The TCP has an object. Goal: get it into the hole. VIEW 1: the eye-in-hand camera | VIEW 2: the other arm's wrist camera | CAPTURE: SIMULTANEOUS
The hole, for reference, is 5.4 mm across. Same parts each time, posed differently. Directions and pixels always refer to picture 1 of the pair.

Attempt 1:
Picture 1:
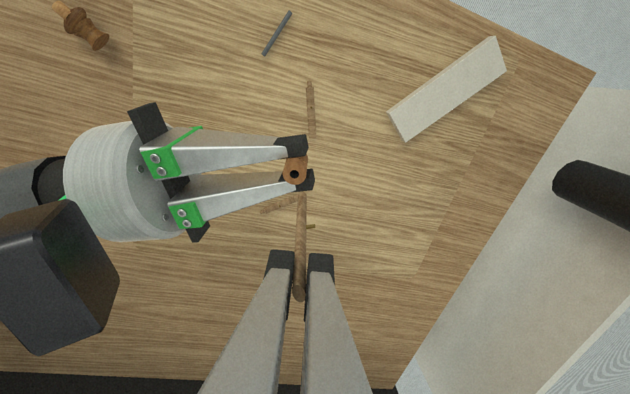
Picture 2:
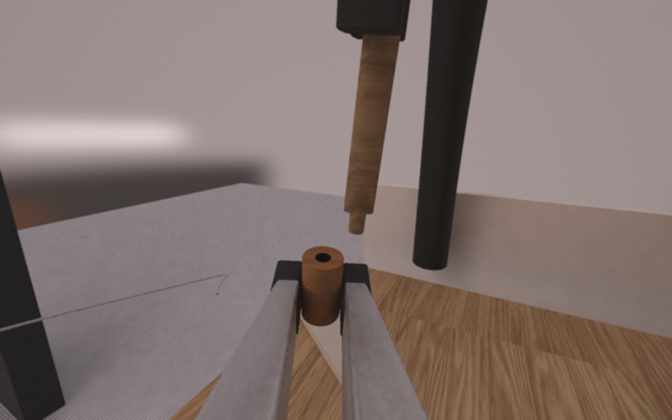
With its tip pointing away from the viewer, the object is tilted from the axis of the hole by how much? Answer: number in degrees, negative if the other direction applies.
-1
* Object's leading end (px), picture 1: [302, 195]

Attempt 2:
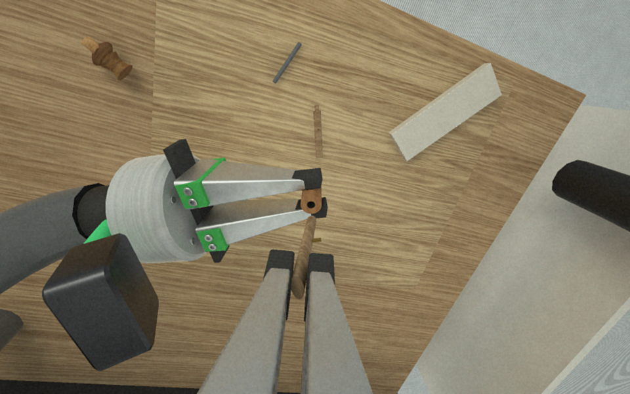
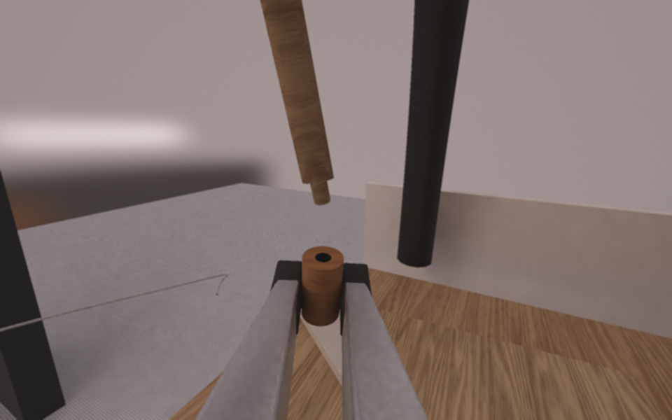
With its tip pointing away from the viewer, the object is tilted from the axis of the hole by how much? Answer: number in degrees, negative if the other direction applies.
13
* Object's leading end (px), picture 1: [312, 219]

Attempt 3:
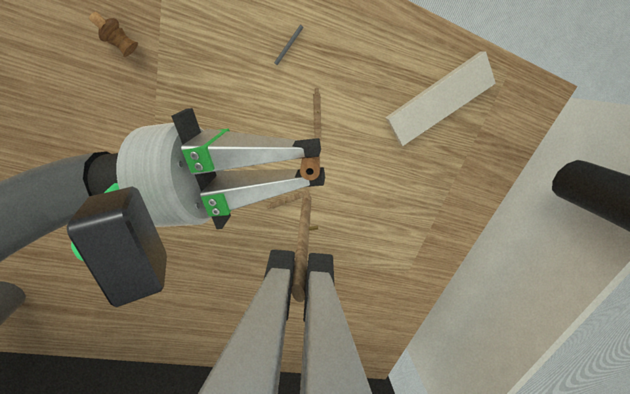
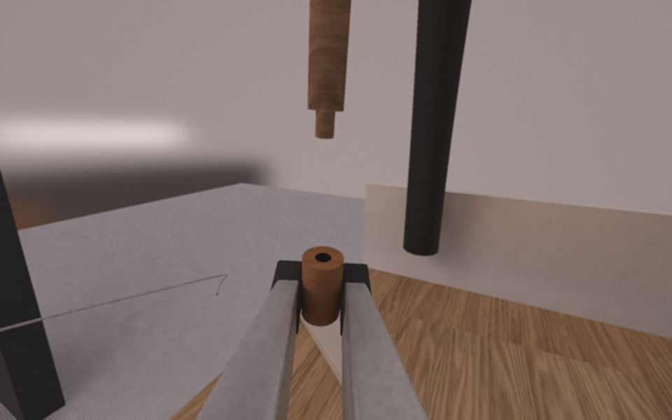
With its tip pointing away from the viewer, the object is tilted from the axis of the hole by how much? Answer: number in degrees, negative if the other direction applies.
0
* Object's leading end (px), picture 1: [307, 198]

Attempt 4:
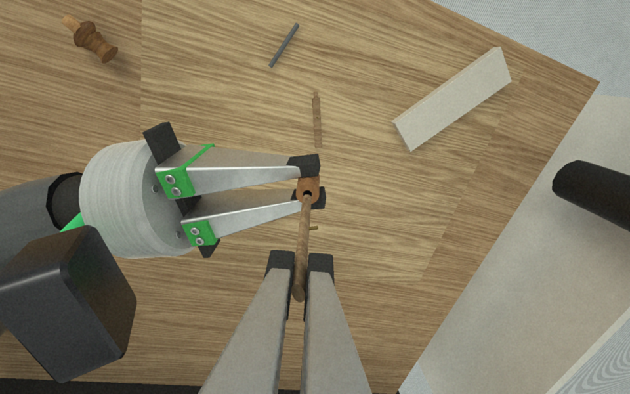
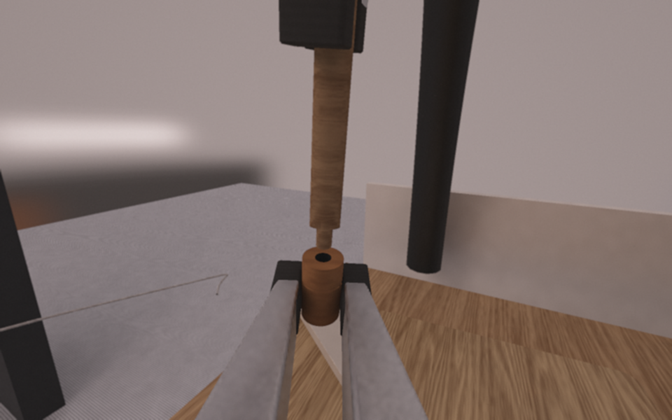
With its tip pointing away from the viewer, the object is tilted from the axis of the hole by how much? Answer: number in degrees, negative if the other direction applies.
0
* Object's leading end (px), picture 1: [307, 198]

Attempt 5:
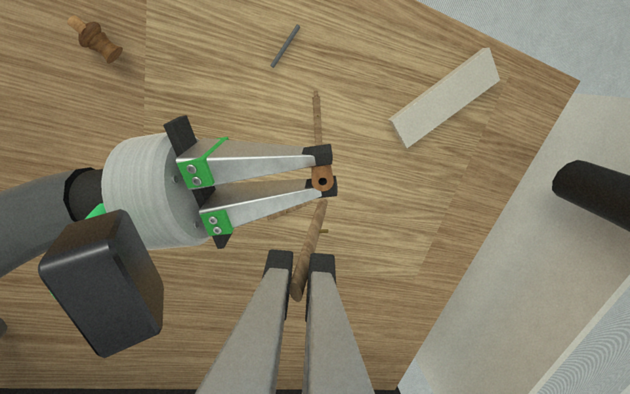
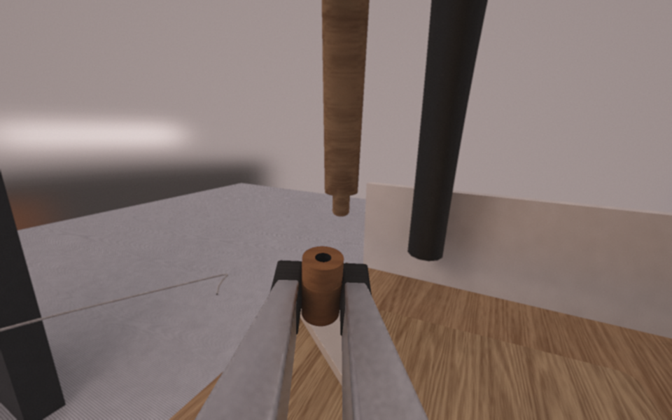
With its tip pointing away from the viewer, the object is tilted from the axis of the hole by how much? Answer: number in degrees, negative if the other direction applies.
2
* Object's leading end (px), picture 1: [323, 202]

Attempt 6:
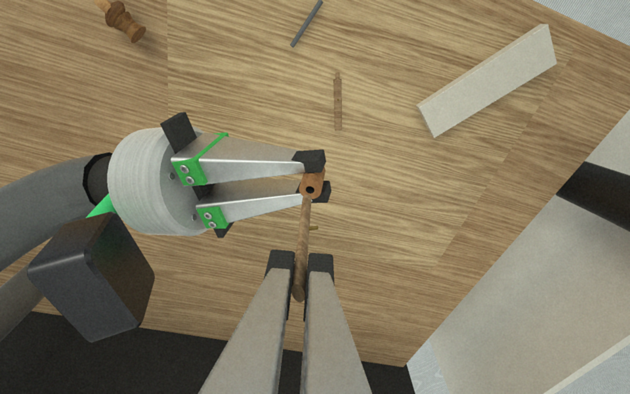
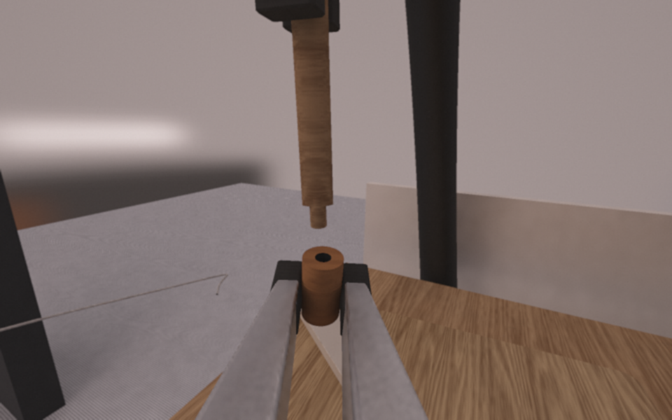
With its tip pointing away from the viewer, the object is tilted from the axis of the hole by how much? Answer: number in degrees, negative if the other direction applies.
7
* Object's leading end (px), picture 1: [307, 198]
